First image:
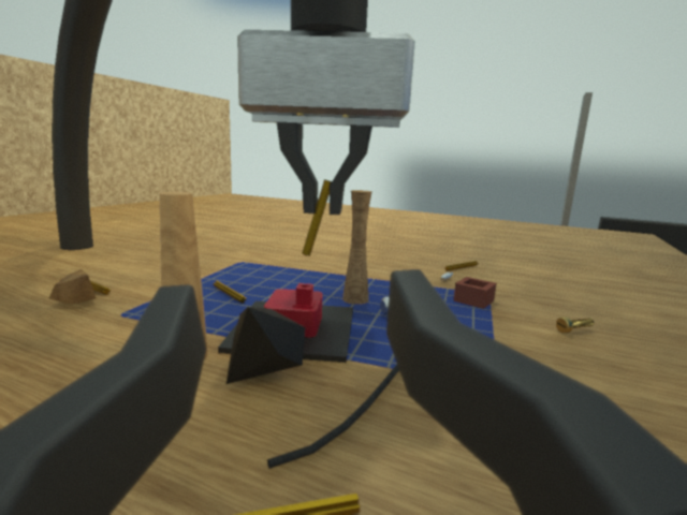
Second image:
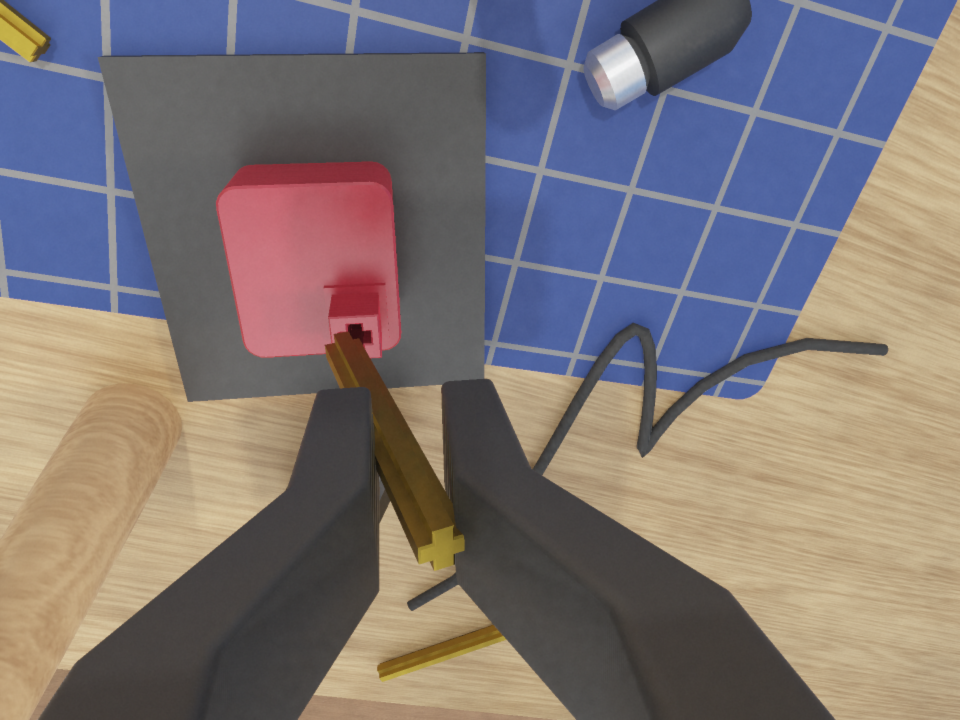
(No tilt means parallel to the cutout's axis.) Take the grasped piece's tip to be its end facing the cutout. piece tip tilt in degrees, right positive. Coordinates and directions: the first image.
-15
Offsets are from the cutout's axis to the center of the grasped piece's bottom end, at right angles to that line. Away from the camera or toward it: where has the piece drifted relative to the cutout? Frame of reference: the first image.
Away from it
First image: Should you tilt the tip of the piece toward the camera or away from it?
toward
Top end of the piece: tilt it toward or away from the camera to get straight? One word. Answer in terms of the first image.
away
